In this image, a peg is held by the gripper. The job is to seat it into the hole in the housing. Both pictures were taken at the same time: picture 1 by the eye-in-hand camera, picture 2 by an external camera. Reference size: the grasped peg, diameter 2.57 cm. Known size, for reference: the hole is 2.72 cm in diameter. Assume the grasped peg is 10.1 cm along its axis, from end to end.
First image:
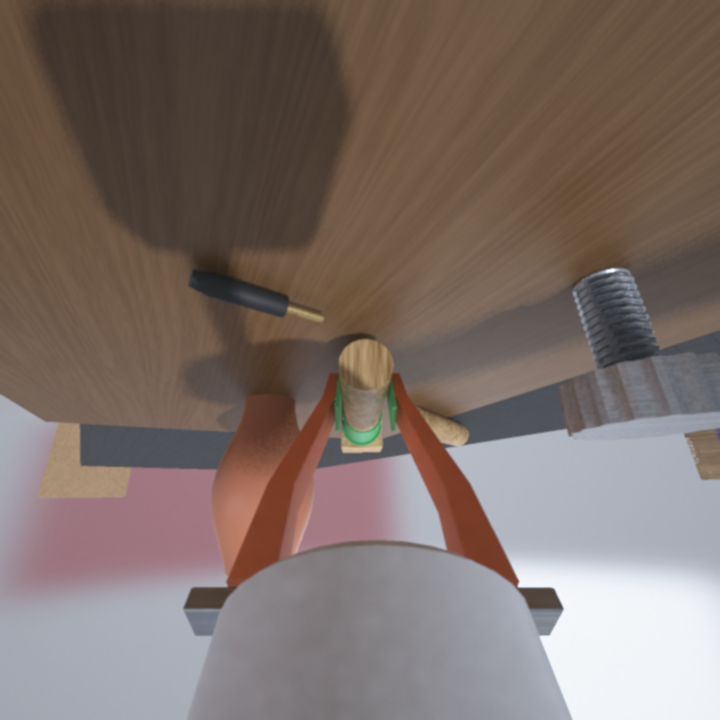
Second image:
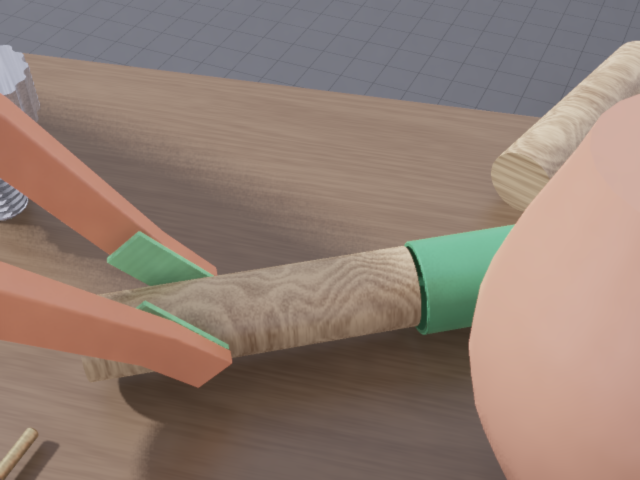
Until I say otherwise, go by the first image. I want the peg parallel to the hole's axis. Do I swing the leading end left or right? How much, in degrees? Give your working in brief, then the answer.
Leading end at [362, 414]
50 mm back along its center line: [363, 395]
If it were straight, that would be at [363, 395]
The difference has a component of 0.0 px left
At about 1.65 px/mm, that's 0.0 / 1.65 = 0.0 mm
Its back end leans asin(0.0 / 50) = 0° that way
=> 0°
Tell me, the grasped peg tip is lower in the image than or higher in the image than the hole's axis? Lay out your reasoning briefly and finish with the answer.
Leading end at [362, 414], hole at [362, 412]
Gap along the axis ≈ 1.8 mm
Pushed straight in, it lands at [362, 414]
Its miss has a component of 1.9 px down in the image
Scale that way ≈ 1.31 px/mm
Offset = 1.9 / 1.31 = 1.5 mm
=> lower
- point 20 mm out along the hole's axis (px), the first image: [362, 406]
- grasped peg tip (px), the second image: [409, 285]
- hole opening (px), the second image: [414, 288]
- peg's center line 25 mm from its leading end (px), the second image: [332, 298]
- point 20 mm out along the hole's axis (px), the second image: [353, 298]
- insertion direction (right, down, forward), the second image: [0.98, -0.15, 0.14]
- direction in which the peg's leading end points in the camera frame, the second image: [0.98, -0.15, 0.14]
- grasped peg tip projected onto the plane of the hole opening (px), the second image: [414, 285]
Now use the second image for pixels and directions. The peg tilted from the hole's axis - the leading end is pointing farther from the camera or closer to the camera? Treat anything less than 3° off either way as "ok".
ok
